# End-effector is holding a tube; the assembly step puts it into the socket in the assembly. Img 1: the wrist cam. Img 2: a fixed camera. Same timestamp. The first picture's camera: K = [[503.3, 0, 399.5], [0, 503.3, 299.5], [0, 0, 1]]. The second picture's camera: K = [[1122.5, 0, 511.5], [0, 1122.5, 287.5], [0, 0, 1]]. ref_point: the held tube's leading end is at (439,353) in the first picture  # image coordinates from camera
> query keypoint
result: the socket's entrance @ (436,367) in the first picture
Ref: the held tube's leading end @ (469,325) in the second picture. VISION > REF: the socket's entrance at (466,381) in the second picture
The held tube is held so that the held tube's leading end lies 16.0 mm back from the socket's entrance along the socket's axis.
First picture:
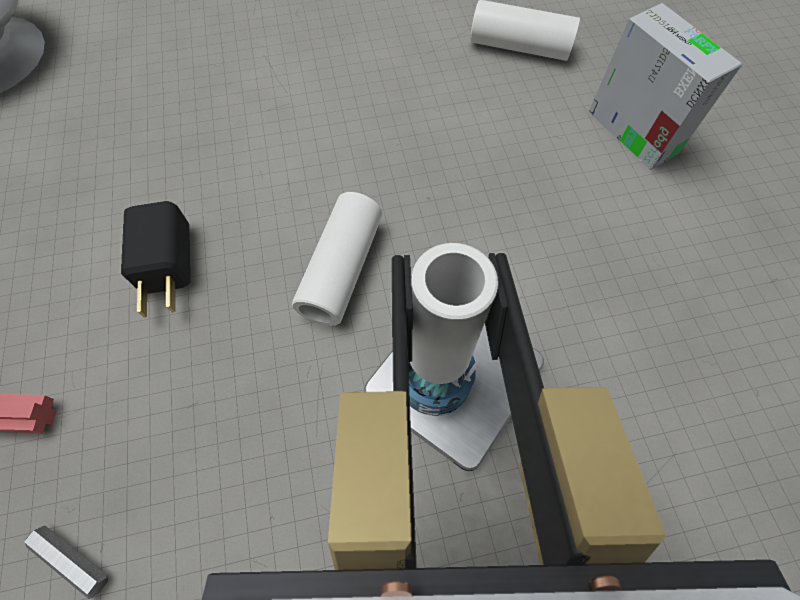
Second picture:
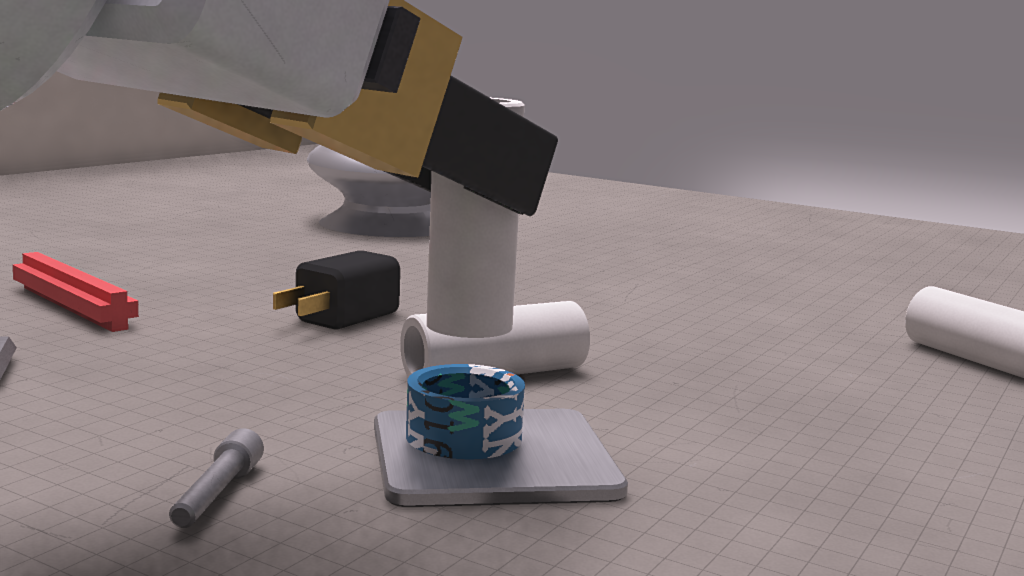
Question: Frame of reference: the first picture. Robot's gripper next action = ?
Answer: It's lined up and straight, so push it straight in.
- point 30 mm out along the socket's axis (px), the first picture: (442,341)
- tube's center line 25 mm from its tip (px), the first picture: (444,328)
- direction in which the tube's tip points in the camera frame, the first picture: [0.00, 0.43, 0.90]
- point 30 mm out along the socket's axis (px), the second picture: (471,275)
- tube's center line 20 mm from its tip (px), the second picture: (472,253)
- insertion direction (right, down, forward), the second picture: [-0.05, 0.97, 0.23]
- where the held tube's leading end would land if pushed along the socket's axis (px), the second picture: (466,381)
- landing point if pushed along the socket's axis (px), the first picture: (436,367)
